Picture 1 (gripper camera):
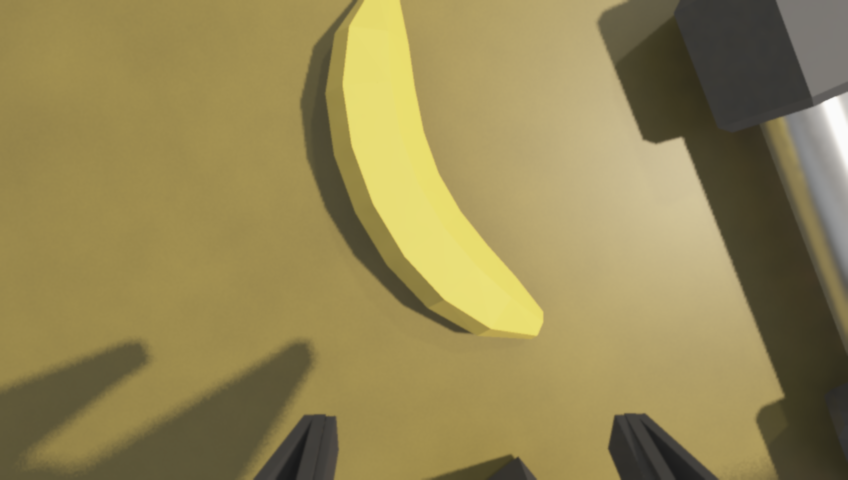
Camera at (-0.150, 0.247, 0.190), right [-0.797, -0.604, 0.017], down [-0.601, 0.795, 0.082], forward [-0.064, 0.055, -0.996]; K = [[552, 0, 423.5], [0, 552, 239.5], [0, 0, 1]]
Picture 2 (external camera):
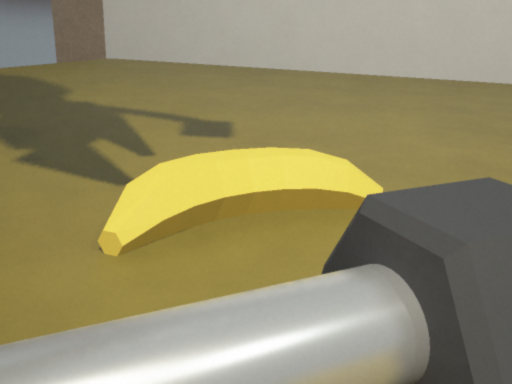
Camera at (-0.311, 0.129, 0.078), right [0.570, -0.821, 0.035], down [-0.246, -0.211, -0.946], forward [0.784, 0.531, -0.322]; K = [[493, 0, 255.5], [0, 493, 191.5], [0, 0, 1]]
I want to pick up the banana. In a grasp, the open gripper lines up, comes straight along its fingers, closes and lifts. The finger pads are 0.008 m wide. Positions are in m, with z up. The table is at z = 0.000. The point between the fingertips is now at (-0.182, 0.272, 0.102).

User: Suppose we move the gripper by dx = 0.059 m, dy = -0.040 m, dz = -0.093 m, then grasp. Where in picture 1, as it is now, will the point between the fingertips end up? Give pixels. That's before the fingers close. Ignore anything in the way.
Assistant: (372, 105)

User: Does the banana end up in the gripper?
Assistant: Yes.
